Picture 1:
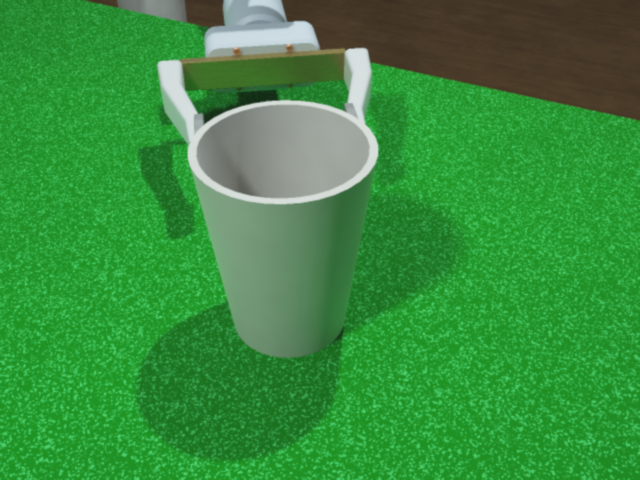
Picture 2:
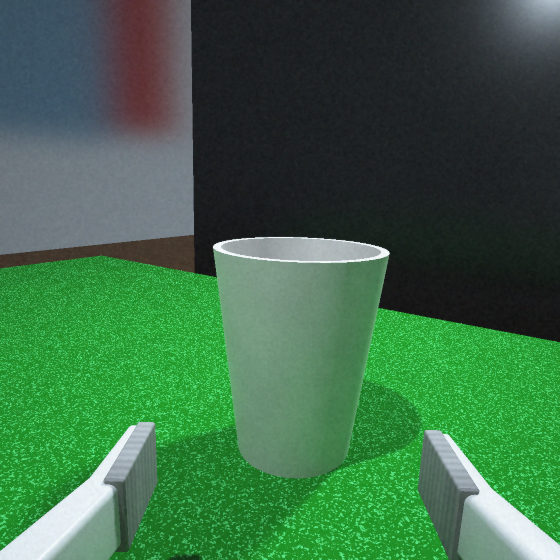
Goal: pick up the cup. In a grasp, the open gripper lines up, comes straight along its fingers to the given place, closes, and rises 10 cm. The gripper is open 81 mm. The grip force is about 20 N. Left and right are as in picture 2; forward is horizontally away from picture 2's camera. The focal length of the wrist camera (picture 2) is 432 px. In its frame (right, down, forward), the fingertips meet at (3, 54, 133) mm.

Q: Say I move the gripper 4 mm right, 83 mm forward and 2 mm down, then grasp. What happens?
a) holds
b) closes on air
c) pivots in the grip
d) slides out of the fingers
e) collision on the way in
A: a

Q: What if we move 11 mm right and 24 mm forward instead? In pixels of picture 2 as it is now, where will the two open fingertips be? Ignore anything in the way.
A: (204, 413) and (428, 420)

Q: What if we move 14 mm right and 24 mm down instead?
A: (204, 521) and (457, 528)

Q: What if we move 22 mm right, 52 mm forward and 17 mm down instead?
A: (242, 416) and (429, 421)

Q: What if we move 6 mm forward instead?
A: (161, 441) and (414, 449)
